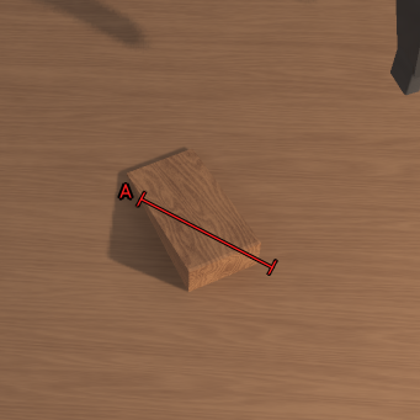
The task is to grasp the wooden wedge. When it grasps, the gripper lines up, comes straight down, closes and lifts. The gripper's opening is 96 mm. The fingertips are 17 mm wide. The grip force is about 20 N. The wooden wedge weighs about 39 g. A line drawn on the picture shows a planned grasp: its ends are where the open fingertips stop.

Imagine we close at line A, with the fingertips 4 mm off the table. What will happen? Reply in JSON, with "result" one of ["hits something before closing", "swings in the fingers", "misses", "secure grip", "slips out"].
{"result": "hits something before closing"}
